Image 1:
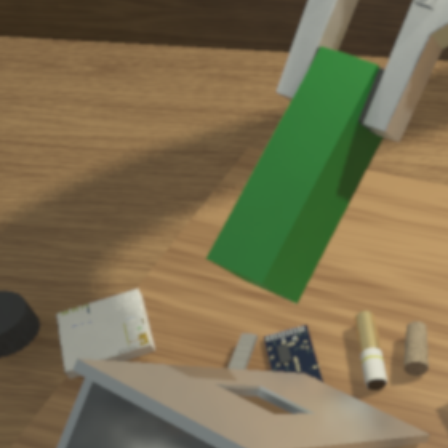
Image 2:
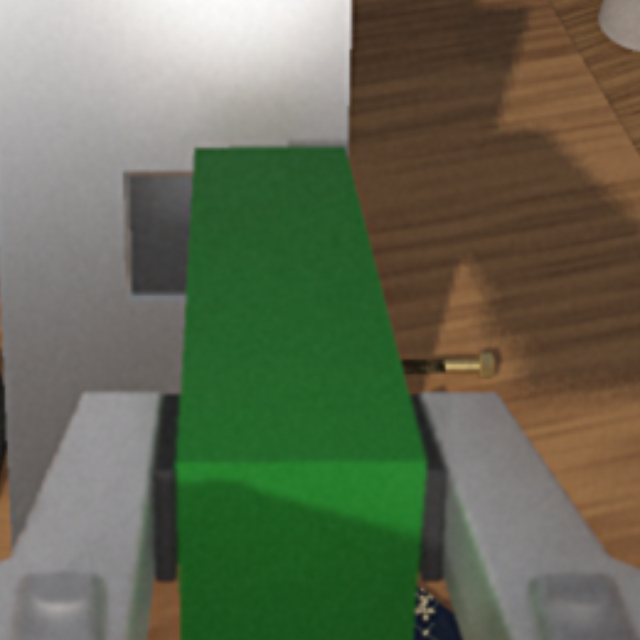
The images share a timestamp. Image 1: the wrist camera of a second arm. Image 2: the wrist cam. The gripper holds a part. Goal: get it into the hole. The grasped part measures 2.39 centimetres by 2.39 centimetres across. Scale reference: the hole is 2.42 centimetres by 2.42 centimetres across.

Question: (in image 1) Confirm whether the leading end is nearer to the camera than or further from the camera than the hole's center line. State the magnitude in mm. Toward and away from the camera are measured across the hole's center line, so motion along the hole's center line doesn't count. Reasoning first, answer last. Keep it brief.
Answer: Image 1: leading end at [252, 282], hole at [266, 399]
Image 2: leading end at [268, 216], hole at [191, 237]
Let g be the gap along the axis, d the offset away from image 1's camera, and s the offset to the right in image 1
s ≈ -19.1 mm
In image 1 it looks 35.8 mm out along the axis: 0.98 g + 0.22 d + 0.01 s = 35.8
In image 2 it looks -4.9 mm out along the axis: 0.26 g + 0.73 d + 0.63 s = -4.9
Solving: g = 37.5 mm, d = -3.6 mm
Final answer: 3.6 mm nearer
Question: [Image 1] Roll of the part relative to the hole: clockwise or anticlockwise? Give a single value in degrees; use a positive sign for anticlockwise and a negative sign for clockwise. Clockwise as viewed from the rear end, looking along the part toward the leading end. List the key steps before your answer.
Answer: Across its leading end, its midline runs from [225, 270] to [280, 294]
Matched to the hole, that would run from [225, 270] to [280, 294]
So it's rolled about 0°
Final answer: 0
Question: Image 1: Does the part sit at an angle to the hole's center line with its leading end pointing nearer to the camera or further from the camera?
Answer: nearer
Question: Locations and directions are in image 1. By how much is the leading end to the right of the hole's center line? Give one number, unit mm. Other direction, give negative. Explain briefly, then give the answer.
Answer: Leading end at [252, 282], hole at [266, 399]
Gap along the axis ≈ 37.7 mm
Pushed straight in, it lands at [211, 383]
Its miss has a component of 57.1 px to the left
Scale that way ≈ 2.99 px/mm
Offset = 57.1 / 2.99 = 19.1 mm
Final answer: -19.1
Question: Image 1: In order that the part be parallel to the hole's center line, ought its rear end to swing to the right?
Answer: no
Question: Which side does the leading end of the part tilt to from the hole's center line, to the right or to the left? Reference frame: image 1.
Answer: left
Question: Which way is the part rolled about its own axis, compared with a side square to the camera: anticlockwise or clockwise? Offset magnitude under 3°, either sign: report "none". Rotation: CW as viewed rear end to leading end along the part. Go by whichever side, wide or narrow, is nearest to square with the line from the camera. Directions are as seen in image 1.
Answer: clockwise
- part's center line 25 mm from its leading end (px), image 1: [286, 218]
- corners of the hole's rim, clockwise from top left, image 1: [218, 385], [260, 386], [312, 412], [273, 413]
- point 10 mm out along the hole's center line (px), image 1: [277, 373]
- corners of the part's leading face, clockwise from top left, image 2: [194, 147], [345, 146], [340, 281], [195, 282]
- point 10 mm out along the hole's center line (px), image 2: [190, 251]
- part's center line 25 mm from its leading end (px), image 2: [275, 287]
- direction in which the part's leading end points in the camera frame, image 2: [-0.01, -0.39, 0.92]
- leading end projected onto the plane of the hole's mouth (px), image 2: [263, 168]
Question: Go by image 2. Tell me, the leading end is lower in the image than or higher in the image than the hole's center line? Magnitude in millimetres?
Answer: 13.7 mm higher
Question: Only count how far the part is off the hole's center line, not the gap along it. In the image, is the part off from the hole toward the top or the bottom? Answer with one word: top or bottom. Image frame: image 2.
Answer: top
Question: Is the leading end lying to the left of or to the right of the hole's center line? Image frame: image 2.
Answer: right
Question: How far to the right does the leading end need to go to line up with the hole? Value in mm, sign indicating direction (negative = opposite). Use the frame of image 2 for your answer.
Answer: -13.8
